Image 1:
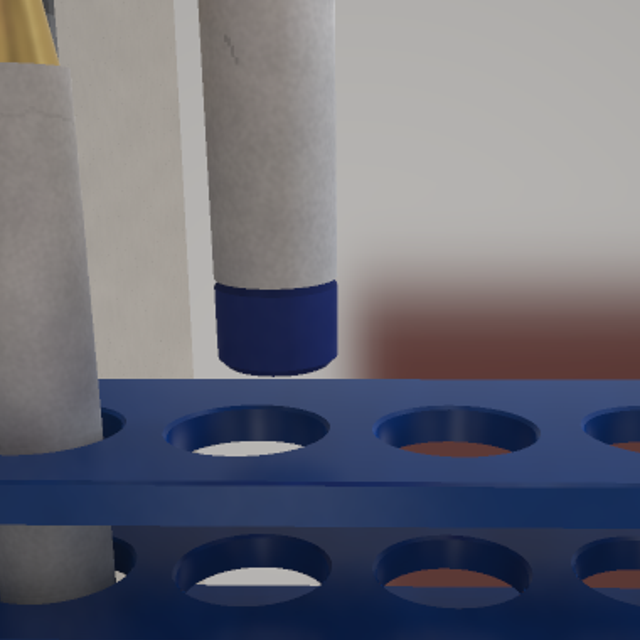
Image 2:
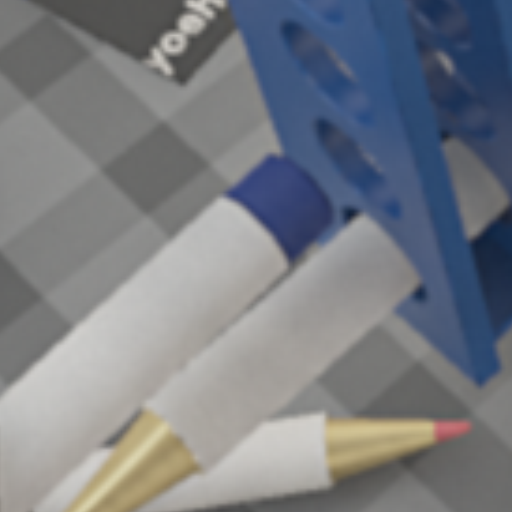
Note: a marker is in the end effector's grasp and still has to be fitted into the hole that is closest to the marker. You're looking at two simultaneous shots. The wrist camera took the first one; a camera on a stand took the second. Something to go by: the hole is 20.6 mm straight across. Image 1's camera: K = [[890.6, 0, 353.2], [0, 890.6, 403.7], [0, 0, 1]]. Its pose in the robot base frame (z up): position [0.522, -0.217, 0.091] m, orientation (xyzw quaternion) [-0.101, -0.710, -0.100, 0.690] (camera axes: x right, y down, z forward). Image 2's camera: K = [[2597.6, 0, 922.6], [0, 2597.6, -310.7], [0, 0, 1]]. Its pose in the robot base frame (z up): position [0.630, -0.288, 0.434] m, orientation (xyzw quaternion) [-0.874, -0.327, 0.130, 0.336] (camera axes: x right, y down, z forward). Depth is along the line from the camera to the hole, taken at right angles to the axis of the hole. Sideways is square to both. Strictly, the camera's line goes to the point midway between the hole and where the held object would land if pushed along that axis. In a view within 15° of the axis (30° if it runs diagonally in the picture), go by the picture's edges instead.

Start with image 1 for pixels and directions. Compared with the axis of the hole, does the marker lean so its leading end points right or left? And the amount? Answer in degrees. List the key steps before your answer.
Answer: Leading end at (278, 360)
30 mm back along its center line: (270, 115)
If it were straight, that would be at (271, 115)
The difference has a component of 1.0 px left
At about 8.5 px/mm, that's 1.0 / 8.5 = 0.1 mm
Its tail end leans asin(0.1 / 30) = 0° that way
Final answer: 0°

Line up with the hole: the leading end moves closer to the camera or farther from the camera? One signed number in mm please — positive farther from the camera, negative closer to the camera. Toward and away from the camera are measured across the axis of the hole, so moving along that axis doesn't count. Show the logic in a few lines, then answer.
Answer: Image 1: leading end at (278, 360), hole at (247, 428)
Image 2: leading end at (304, 185), hole at (356, 169)
Let g be the gap along the axis, d the offset away from image 1's camera, and s the offset to the right in image 1
s ≈ 4.3 mm
In image 1 it looks 8.5 mm out along the axis: 0.95 g + 0.3 d - 0.01 s = 8.5
In image 2 it looks -3.4 mm across the axis (down is positive): -0.78 d - 0.63 s = -3.4
Solving: g = 8.7 mm, d = 0.9 mm
Final answer: -0.9

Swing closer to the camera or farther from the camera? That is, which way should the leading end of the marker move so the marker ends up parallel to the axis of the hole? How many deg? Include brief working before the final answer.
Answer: If it were straight, the marker would be seen about 77° from end-on
It's seen about 73° from end-on
Its tail end leans 77 - 73 = 4° closer to the camera, so its leading end points farther from the camera
Final answer: 4° closer

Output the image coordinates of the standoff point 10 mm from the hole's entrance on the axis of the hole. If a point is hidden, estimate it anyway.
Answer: (244, 353)

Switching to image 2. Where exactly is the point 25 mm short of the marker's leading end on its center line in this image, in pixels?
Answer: (183, 298)

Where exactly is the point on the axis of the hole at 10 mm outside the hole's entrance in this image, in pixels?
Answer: (308, 210)

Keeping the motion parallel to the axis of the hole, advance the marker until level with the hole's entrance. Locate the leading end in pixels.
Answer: (346, 150)

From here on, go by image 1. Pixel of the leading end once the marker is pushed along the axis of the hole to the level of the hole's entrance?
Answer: (280, 425)
